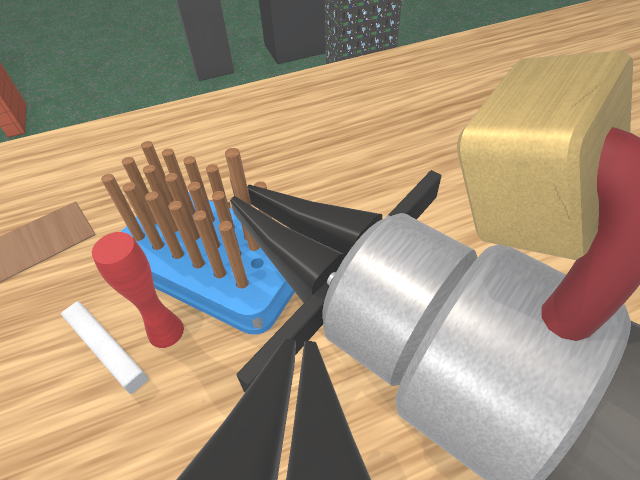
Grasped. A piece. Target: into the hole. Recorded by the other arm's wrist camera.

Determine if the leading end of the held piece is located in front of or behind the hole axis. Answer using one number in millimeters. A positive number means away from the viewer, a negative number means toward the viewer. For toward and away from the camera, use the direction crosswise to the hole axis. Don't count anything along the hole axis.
-0.2
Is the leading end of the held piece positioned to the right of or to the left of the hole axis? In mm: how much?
0.7 mm right
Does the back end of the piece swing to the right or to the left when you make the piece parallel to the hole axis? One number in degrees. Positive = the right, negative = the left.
0.1
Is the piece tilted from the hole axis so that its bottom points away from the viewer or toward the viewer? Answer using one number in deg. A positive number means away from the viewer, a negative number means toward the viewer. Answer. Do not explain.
0.0
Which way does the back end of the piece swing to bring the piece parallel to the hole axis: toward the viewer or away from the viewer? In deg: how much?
0.0°
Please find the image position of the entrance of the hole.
[257, 263]
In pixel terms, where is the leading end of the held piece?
[254, 246]
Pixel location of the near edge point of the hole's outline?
[258, 268]
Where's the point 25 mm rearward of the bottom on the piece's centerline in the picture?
[246, 213]
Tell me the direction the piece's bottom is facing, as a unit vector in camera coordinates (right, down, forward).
[0.03, 0.63, 0.77]
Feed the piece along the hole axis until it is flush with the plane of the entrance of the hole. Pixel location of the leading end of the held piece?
[258, 263]
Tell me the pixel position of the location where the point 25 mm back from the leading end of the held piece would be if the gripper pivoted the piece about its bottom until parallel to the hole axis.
[246, 213]
